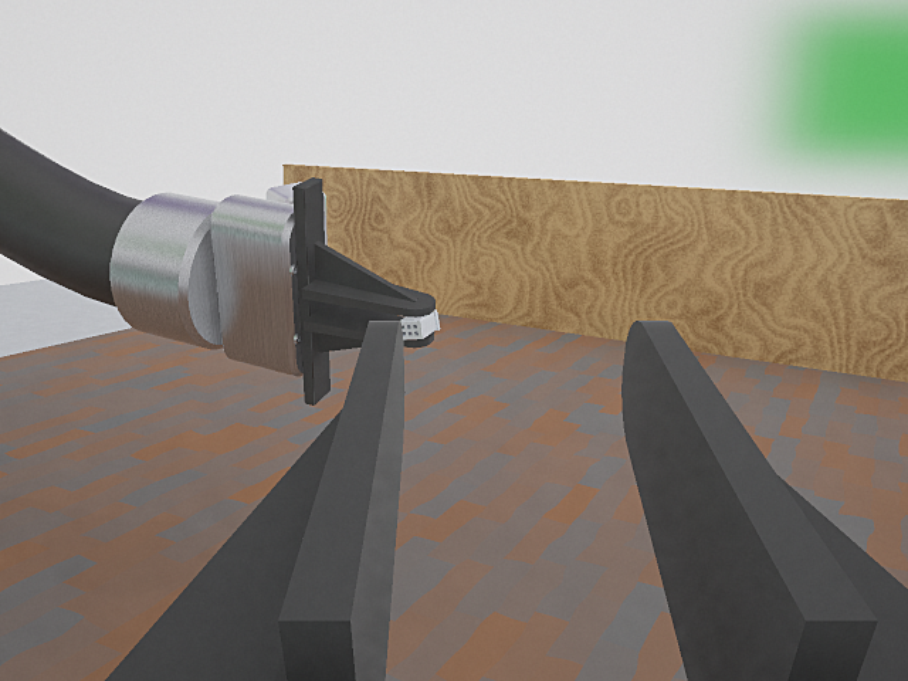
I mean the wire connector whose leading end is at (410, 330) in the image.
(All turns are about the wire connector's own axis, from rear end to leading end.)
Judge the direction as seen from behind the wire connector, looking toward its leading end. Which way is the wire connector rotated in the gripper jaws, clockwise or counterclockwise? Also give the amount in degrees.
15.8 deg clockwise
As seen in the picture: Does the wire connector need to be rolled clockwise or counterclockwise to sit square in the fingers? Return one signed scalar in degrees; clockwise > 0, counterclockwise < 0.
15.8
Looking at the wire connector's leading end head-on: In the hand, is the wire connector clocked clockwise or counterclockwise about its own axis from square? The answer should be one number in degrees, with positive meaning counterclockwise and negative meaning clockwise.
15.8
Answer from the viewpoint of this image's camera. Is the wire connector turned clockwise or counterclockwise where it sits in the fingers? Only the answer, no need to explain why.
counterclockwise
